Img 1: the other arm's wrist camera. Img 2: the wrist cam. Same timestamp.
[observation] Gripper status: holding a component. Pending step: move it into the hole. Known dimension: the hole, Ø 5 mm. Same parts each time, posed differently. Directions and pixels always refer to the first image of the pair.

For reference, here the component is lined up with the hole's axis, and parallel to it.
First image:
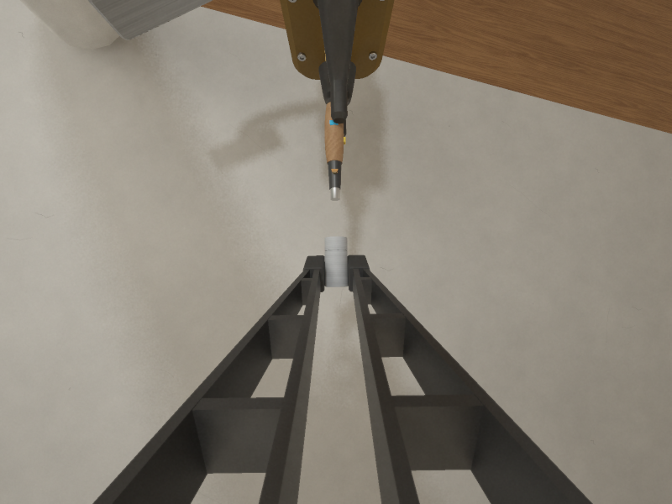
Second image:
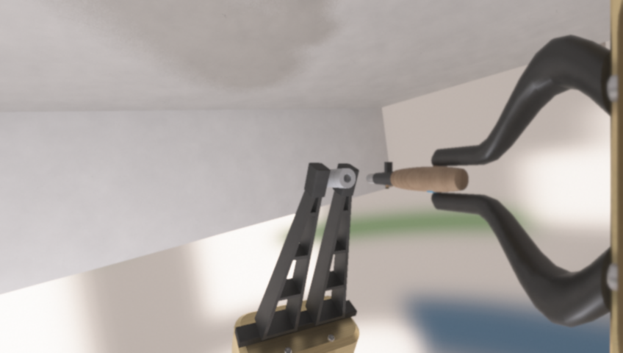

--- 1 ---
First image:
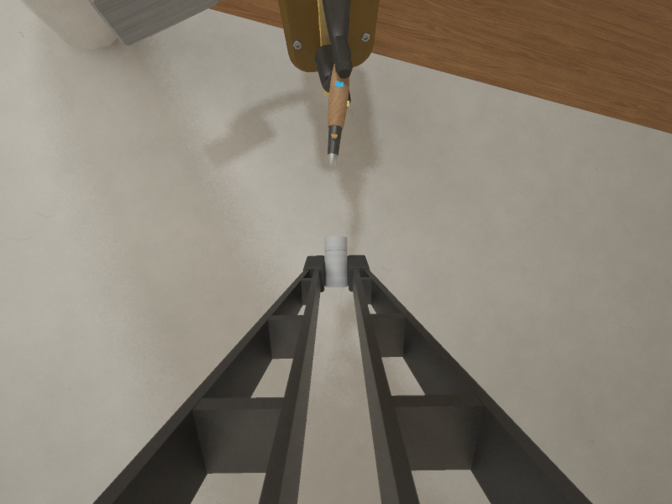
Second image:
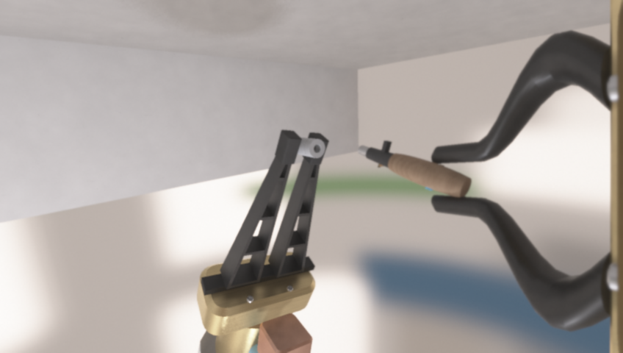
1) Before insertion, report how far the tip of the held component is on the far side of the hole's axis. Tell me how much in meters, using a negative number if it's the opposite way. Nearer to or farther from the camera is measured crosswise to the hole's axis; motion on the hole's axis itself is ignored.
0.003
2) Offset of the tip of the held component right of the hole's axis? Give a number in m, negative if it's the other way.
-0.001
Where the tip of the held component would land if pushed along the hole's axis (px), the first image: (332,238)
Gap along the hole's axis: 0.038 m

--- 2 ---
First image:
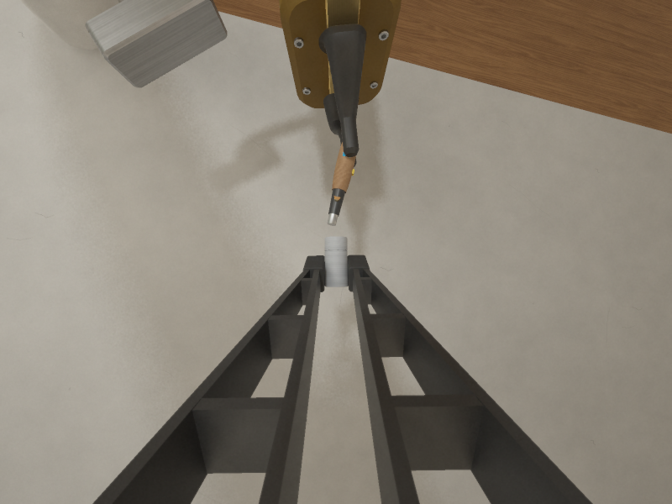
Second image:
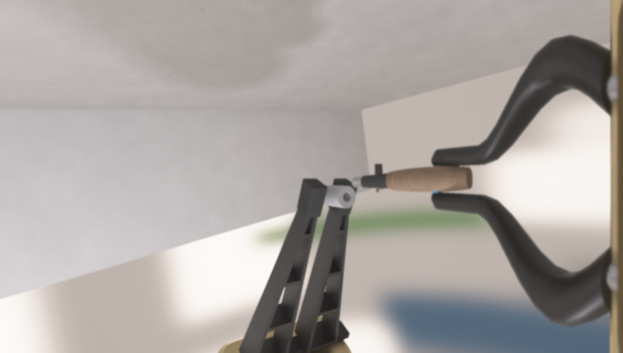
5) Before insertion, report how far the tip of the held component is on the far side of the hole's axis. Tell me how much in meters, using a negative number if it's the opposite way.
0.008
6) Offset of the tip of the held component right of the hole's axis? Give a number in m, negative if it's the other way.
-0.002
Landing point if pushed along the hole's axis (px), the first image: (331,240)
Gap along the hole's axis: 0.008 m

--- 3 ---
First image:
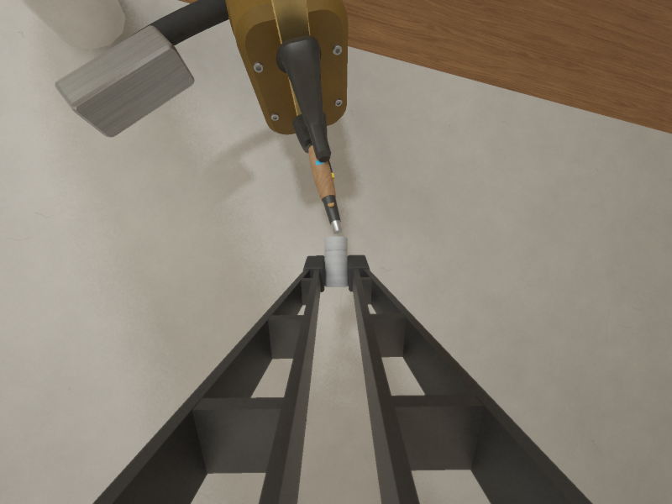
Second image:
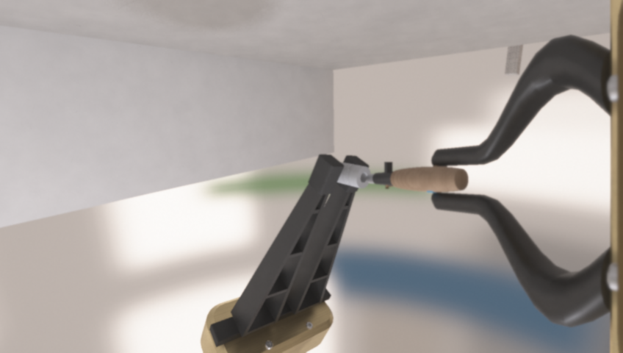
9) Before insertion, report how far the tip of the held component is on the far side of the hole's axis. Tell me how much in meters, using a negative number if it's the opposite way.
0.000
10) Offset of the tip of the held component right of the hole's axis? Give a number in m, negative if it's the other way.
0.001
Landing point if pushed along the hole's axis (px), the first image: (338,237)
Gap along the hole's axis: 0.003 m

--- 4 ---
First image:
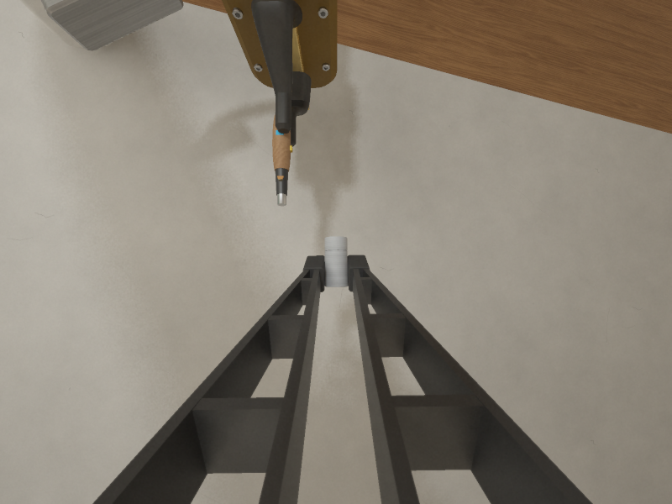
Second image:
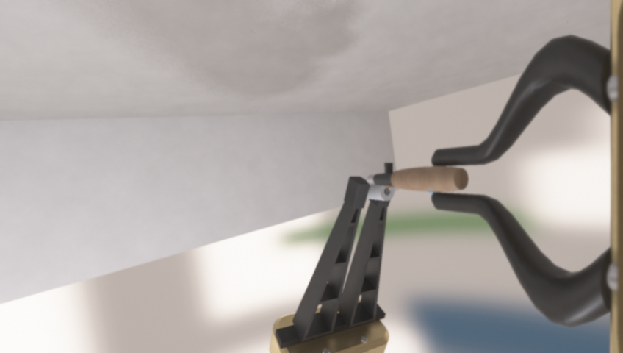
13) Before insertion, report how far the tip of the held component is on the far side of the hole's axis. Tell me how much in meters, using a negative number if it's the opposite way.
0.011
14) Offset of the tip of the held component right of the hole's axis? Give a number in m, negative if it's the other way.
-0.027
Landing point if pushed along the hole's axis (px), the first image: (281,240)
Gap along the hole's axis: 0.019 m

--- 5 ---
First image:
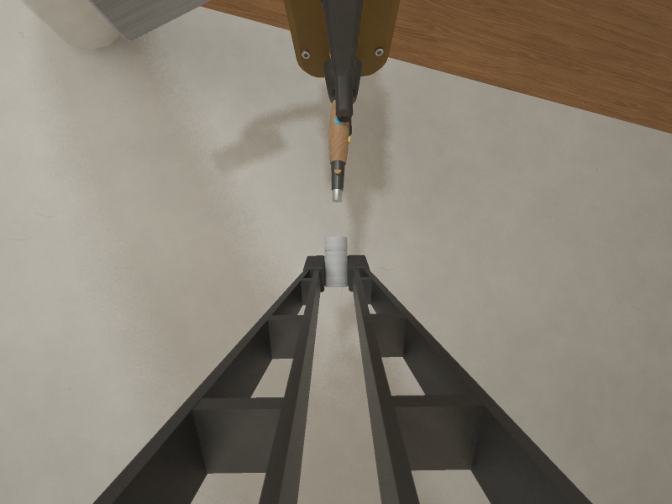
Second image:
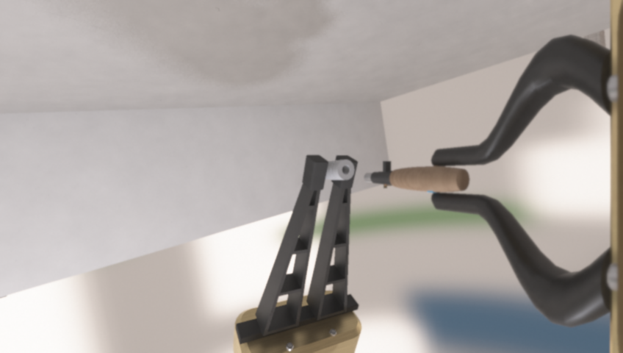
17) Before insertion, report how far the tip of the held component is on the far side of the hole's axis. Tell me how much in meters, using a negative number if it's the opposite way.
-0.004
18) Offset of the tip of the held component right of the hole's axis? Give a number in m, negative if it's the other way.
0.001
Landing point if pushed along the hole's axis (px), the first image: (337,236)
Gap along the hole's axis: 0.017 m
